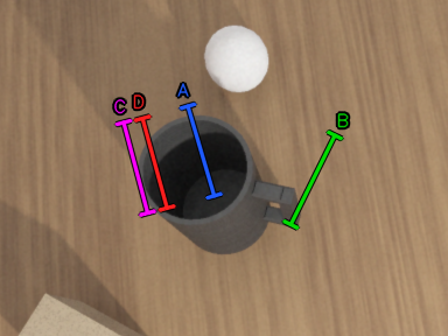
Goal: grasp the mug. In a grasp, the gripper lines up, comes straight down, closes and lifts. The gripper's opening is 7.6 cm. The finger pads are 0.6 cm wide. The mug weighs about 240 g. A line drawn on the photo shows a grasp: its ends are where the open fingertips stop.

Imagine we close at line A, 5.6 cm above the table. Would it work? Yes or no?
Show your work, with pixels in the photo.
Open fingertips: (187, 106) and (214, 195)
Way in: clear.
The fingers overlap it by 4.7 cm from their tips.
Width at the pads: 0.3 cm
Once gripped, the pads press on it about 5° from head-on.
Weight: about 240 g
Center of mass: (221, 196), 4.0 cm horizontally from the middle of where it's gripped
The pads can hold that.
Answer: Yes
